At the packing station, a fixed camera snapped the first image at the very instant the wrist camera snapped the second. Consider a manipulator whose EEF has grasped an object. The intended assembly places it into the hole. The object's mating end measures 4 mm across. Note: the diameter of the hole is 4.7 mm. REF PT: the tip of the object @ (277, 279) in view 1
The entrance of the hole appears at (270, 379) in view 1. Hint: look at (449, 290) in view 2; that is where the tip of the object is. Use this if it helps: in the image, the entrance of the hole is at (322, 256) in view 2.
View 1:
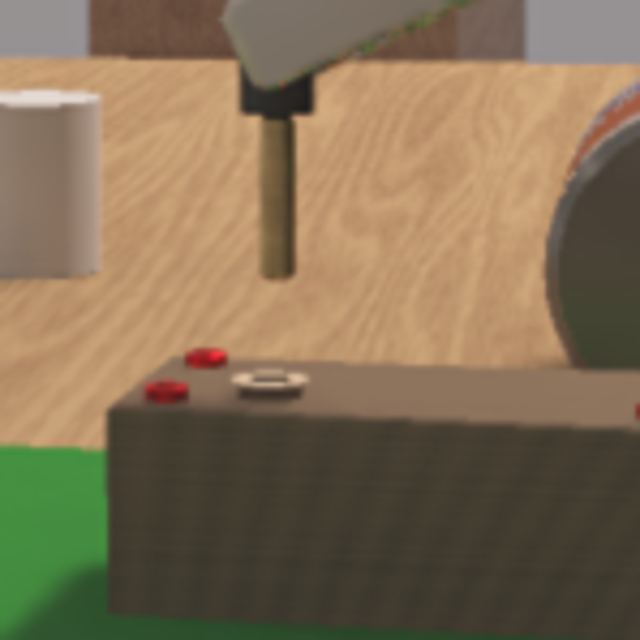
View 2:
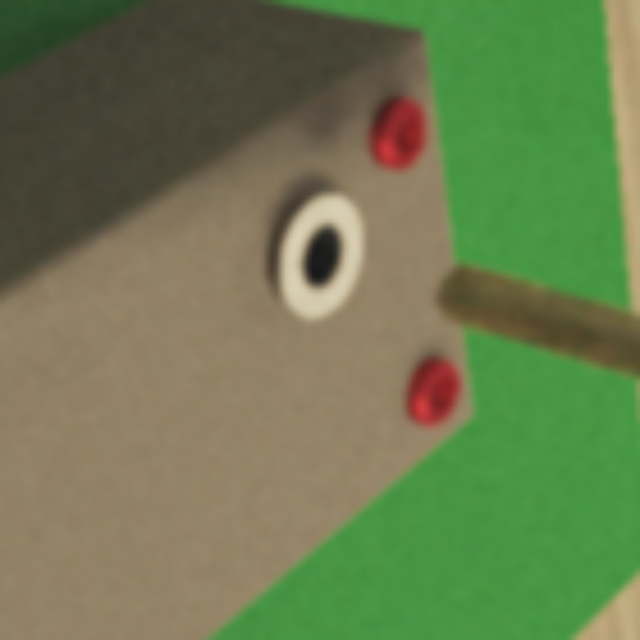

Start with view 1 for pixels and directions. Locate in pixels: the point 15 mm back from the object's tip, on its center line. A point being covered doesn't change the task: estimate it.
(277, 141)

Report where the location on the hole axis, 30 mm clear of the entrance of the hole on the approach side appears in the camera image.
(268, 104)

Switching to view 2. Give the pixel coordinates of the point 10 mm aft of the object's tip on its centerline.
(580, 329)

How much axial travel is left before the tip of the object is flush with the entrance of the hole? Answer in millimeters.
11.0 mm

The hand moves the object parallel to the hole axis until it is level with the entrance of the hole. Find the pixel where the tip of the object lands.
(312, 257)

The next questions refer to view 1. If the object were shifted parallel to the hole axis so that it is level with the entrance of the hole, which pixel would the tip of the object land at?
(277, 380)

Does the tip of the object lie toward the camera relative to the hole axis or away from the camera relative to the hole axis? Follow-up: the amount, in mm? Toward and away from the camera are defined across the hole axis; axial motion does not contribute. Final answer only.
Toward, 0.6 mm

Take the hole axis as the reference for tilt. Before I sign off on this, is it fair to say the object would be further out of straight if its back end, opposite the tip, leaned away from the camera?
Yes

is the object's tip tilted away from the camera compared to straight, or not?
no

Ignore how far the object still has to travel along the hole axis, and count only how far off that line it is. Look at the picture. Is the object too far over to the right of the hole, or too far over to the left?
right

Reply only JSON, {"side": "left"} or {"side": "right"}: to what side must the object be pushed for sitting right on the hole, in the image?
{"side": "left"}
